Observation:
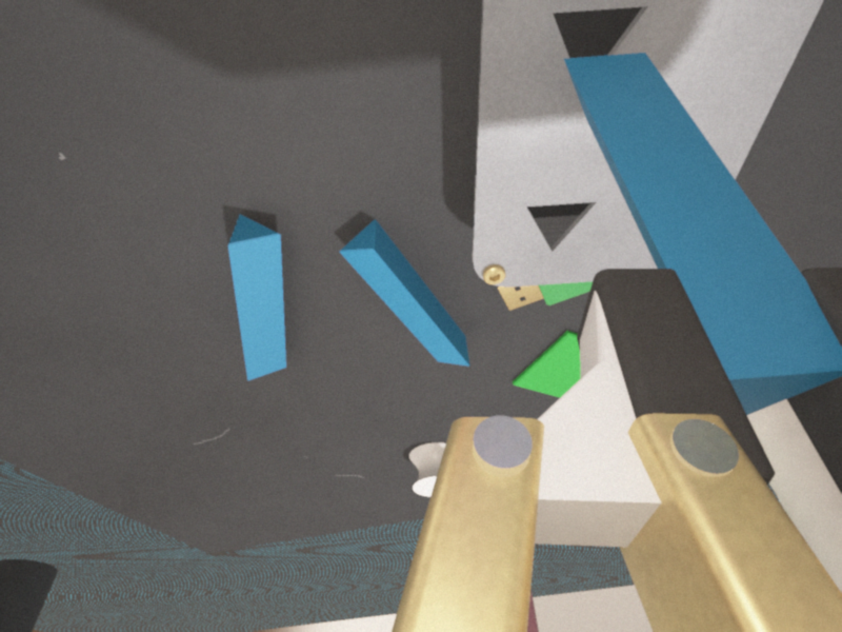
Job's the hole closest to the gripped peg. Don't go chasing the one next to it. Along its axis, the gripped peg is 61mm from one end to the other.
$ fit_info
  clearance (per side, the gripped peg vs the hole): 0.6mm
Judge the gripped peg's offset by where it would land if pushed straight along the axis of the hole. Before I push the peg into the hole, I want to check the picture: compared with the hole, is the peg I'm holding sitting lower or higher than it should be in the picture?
lower

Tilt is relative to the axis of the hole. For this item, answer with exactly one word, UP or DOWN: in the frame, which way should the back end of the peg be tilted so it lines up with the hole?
UP
